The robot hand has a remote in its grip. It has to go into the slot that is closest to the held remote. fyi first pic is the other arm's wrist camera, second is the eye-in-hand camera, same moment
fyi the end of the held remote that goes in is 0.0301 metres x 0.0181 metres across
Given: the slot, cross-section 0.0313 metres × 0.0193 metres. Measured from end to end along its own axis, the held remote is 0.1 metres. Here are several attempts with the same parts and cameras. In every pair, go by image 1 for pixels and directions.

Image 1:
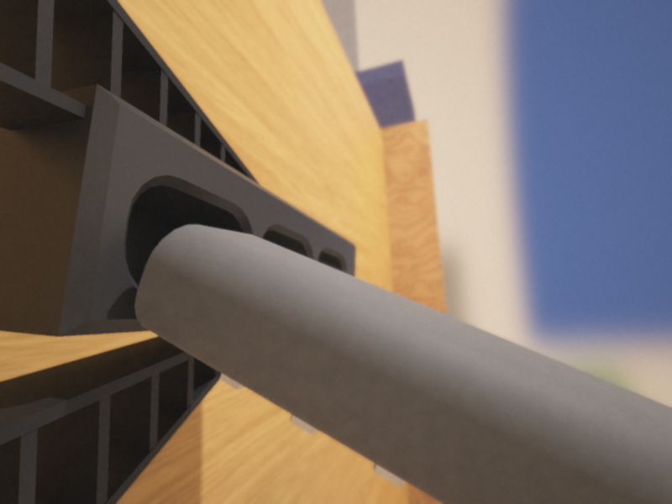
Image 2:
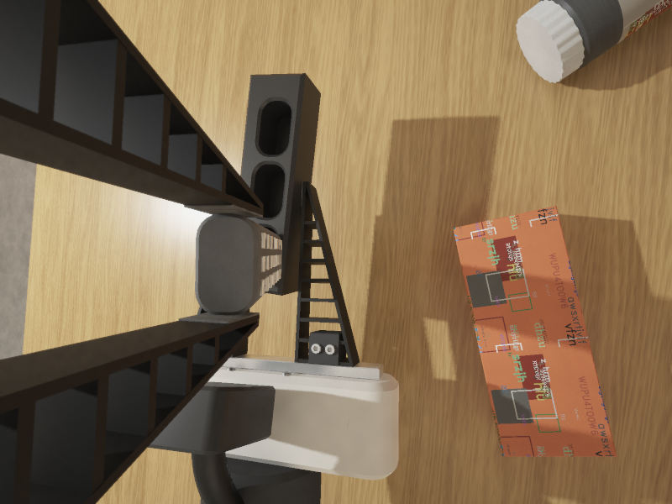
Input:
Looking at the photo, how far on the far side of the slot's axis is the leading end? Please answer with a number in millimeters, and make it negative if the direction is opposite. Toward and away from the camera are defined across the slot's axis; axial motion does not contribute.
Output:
-3.0

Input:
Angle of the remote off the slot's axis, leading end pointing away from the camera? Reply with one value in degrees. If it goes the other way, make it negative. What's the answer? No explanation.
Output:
0

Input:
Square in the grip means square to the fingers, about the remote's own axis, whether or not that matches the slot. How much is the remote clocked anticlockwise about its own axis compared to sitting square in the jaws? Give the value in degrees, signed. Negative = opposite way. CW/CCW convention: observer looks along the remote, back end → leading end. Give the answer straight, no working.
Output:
1

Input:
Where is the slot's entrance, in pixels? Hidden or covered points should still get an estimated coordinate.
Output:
(204, 248)

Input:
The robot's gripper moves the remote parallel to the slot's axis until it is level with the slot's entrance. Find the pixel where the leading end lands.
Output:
(193, 274)

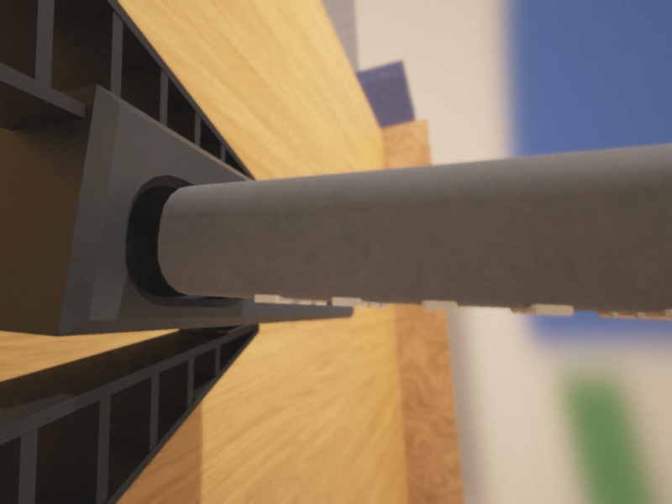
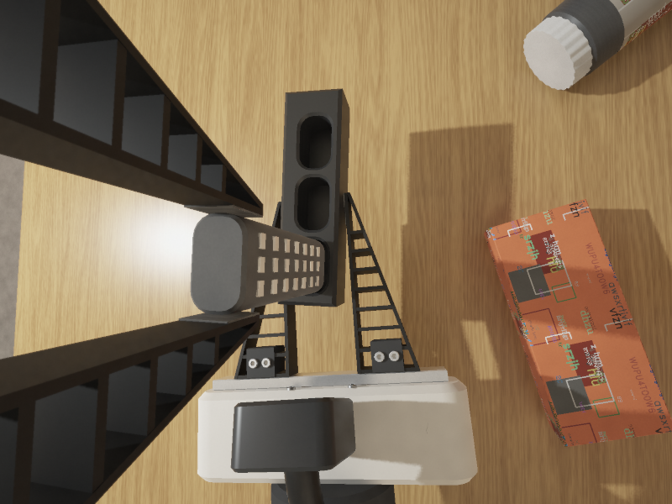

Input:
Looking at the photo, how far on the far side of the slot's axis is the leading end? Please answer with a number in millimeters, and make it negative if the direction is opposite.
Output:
0.0

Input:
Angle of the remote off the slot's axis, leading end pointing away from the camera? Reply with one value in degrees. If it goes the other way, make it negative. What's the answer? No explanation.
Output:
0

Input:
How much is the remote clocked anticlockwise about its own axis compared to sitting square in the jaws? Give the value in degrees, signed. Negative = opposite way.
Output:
0

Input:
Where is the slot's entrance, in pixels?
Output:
(204, 248)

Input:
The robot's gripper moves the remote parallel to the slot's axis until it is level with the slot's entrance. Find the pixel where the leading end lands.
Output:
(204, 248)

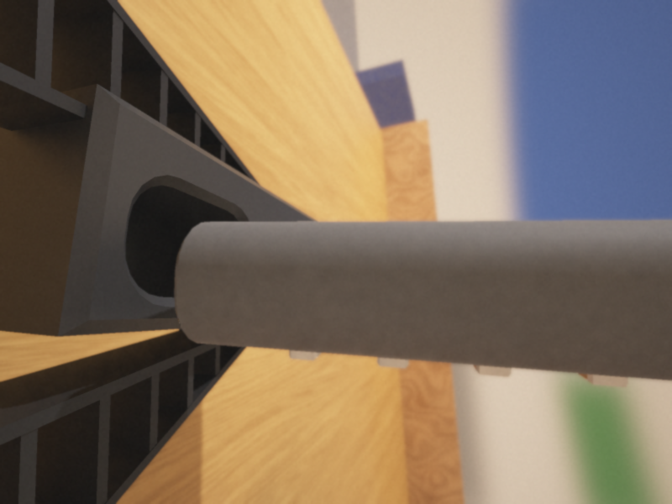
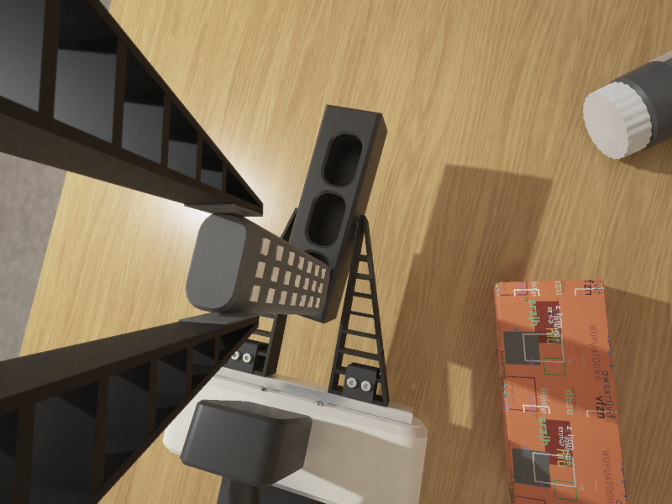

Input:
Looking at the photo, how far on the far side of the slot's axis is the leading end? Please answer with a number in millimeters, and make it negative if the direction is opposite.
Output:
-4.1

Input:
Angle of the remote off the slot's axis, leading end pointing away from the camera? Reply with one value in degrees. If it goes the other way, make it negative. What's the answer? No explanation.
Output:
-7

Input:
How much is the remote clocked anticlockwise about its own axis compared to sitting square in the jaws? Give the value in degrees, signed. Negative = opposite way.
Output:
-7

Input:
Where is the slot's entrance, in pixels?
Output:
(204, 248)

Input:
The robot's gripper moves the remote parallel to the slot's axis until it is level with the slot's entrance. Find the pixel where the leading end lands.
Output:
(188, 278)

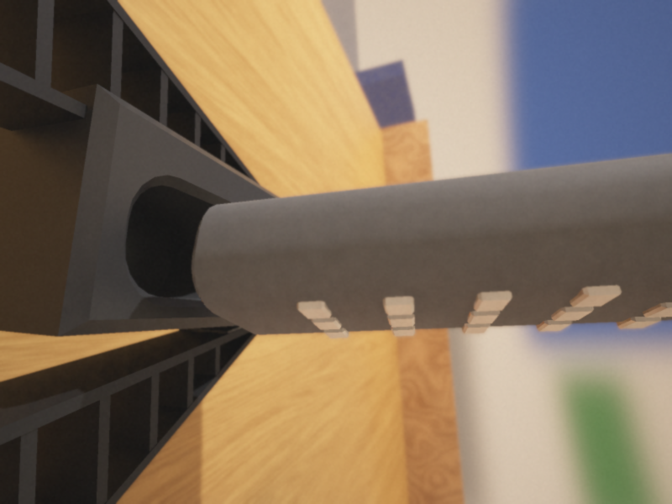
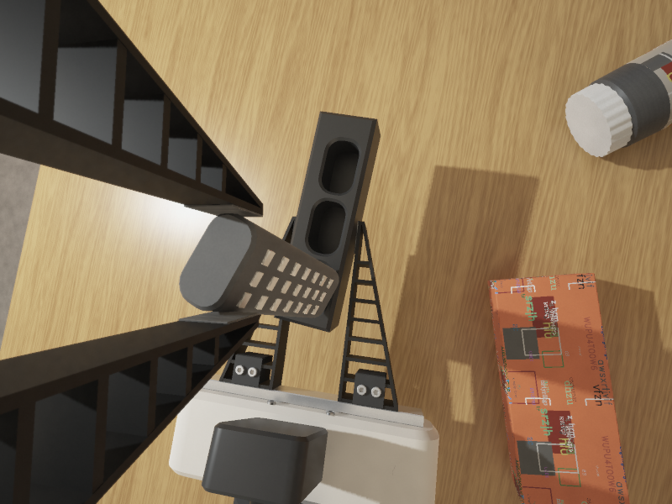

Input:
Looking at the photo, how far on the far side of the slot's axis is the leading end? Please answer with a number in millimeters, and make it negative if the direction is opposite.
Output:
-0.6

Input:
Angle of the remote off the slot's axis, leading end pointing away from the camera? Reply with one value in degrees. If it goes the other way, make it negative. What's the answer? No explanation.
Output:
-8

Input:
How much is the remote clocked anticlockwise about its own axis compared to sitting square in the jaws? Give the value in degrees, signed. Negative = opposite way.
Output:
-26

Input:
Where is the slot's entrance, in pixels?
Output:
(204, 248)

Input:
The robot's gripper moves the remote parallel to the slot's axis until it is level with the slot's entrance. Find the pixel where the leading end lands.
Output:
(202, 275)

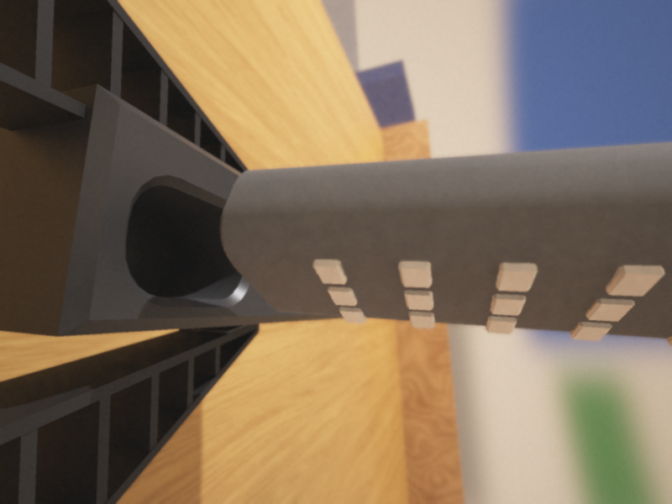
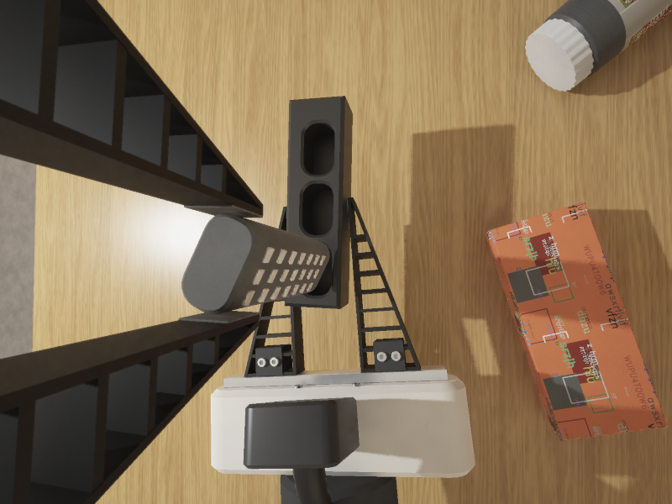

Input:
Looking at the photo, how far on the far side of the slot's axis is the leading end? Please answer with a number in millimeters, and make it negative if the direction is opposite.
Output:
2.6

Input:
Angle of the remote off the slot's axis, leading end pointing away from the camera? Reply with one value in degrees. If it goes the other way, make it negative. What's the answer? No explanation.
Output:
-2

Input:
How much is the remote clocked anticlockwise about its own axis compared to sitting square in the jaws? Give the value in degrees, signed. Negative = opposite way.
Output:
-24

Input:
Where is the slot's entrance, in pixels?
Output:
(204, 248)

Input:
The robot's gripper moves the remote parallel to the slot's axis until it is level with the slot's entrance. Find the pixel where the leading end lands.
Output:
(213, 247)
